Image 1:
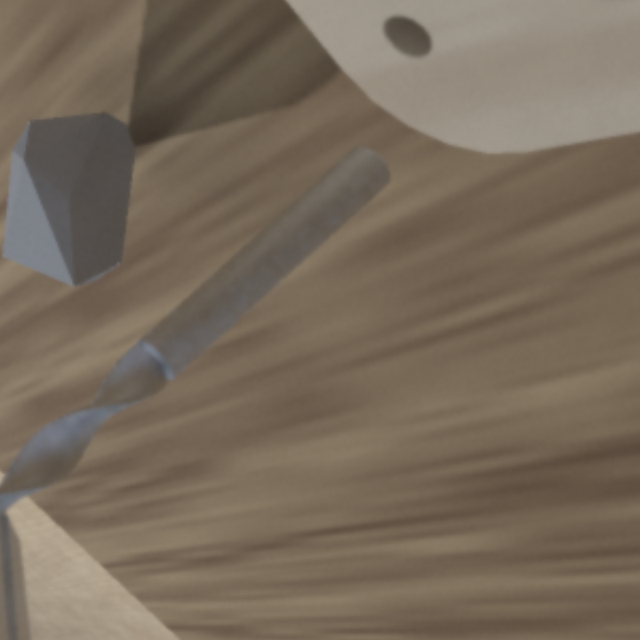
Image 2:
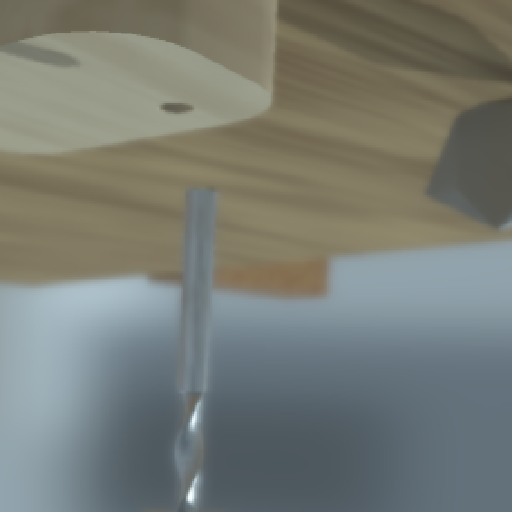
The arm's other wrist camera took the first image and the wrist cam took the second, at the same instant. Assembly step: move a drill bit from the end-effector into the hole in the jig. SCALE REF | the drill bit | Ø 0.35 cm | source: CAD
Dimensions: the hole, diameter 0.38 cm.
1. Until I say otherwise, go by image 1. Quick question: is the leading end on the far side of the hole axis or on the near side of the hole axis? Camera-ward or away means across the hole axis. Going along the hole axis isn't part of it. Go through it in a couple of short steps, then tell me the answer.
Image 1: leading end at [374, 163], hole at [407, 37]
Image 2: leading end at [201, 187], hole at [175, 108]
Let g be the gap along the axis, d the offset away from image 1's camera, and s the offset to the right in image 1
s ≈ 3.9 mm
In image 1 it looks 8.2 mm out along the axis: 0.81 g + 0.59 d - 0.01 s = 8.2
In image 2 it looks 3.1 mm across the axis (right is positive): 0.88 d + 0.48 s = 3.1
Solving: g = 9.2 mm, d = 1.4 mm
Final answer: far side

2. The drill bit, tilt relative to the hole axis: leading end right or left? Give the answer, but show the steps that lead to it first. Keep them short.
Leading end at [374, 163]
30 mm back along its center line: [72, 435]
If it were straight, that would be at [121, 468]
The difference has a component of 59.5 px left
At about 15.2 px/mm, that's 59.5 / 15.2 = 3.9 mm
Its back end leans asin(3.9 / 30) = 7° that way, so its leading end points right
Final answer: right

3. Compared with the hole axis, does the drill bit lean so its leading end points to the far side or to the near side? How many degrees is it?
4 degrees to the near side
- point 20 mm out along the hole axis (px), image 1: [248, 224]
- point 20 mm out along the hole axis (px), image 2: [168, 289]
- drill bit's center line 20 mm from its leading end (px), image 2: [192, 371]
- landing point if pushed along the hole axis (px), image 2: [205, 101]
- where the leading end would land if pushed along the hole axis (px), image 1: [443, 78]
